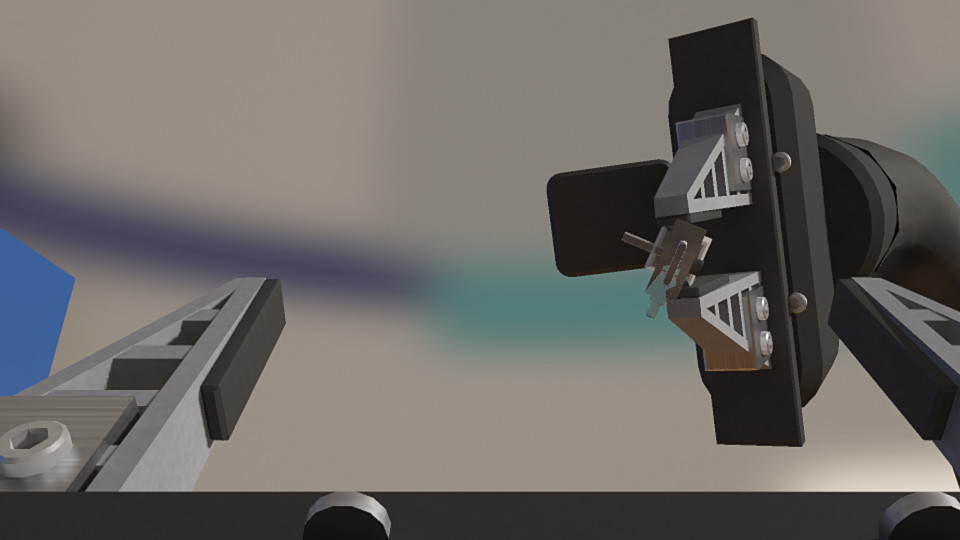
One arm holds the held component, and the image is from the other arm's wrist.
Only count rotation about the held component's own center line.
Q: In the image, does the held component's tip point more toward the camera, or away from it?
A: Toward
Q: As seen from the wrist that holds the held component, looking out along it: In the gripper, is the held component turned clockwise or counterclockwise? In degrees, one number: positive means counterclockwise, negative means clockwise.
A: +30
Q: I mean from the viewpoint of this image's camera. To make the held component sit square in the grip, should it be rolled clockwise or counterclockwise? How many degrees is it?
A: Counterclockwise, 30°
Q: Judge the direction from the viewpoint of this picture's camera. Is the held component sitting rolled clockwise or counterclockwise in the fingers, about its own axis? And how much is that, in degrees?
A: Clockwise, 30°
